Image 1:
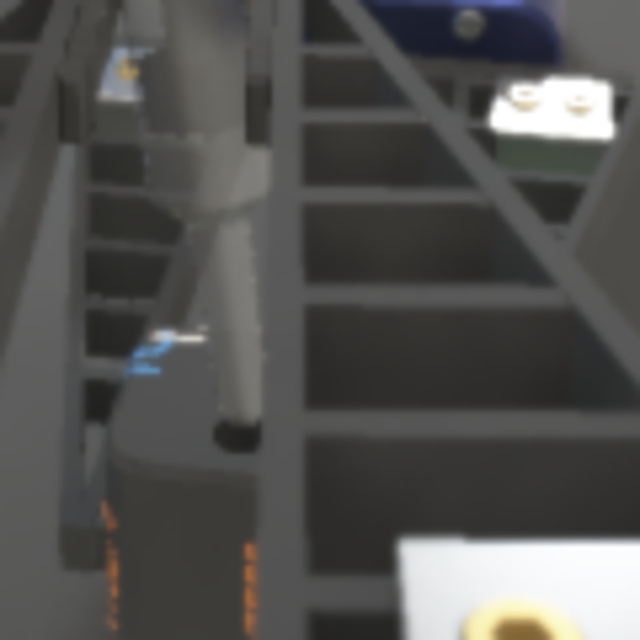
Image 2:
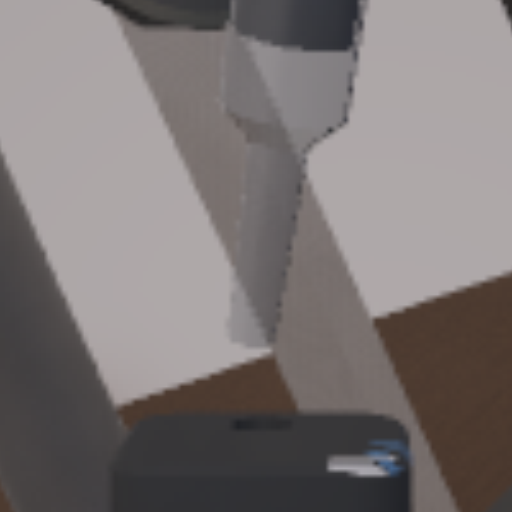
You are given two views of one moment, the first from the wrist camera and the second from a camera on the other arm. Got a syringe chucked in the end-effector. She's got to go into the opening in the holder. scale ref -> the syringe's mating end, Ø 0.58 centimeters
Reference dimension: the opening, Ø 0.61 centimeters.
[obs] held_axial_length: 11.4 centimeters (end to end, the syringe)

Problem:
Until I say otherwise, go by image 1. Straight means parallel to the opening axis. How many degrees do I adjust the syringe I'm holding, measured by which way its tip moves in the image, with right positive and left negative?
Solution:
-7°

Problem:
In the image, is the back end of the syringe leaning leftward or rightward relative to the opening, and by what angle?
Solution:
Leftward, 7°

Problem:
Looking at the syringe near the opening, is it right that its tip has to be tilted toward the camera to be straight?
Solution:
No

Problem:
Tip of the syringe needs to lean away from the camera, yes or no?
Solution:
Yes

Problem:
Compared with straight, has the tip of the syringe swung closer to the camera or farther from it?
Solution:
closer

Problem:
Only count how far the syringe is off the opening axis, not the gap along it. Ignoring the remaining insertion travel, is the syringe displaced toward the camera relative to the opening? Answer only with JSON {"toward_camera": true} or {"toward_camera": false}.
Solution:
{"toward_camera": true}
